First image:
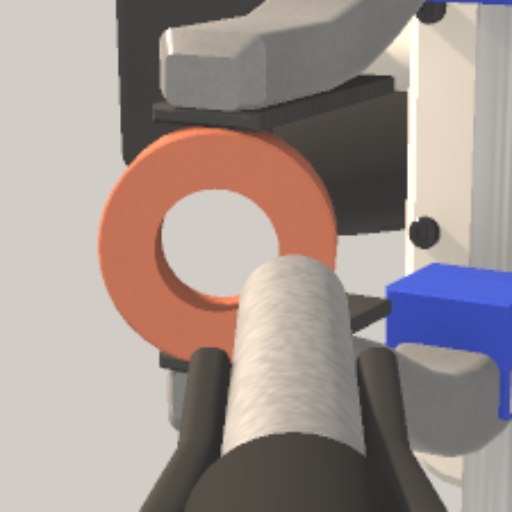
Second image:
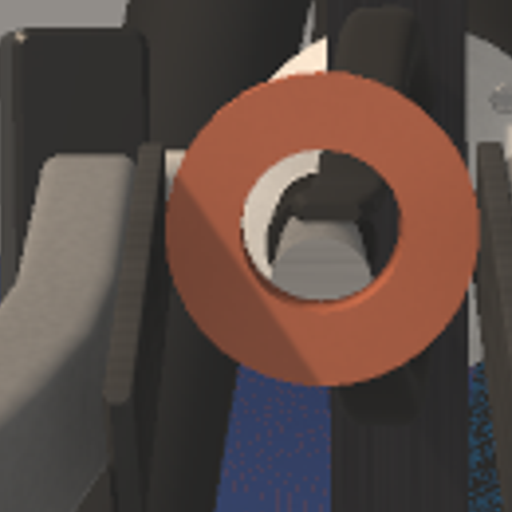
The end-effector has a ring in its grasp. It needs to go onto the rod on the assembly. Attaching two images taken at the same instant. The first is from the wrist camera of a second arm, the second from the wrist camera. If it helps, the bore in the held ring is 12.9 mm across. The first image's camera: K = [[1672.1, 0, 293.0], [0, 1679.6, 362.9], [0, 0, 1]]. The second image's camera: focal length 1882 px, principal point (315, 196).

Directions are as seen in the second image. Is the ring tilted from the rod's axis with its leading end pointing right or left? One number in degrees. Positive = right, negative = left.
-1
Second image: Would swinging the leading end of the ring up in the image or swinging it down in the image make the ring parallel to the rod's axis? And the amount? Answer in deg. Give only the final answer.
down, 3 degrees
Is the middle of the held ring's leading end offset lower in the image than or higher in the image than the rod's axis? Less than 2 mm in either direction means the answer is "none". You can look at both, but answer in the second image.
higher
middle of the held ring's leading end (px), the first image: (216, 251)
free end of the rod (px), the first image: (293, 308)
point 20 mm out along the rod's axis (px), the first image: (293, 255)
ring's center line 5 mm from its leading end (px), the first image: (220, 240)
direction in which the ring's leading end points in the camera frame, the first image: [-0.04, 0.29, -0.96]
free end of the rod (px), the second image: (320, 289)
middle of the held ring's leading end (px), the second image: (321, 222)
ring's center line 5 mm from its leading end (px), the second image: (322, 229)
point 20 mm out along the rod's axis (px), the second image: (320, 314)
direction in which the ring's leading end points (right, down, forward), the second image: [-0.01, -0.10, 0.99]
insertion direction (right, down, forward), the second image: [0.00, -0.06, 1.00]
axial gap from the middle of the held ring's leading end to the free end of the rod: 2.26 cm
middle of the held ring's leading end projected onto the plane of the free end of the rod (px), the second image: (321, 205)
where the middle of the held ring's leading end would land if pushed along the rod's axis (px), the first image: (205, 309)
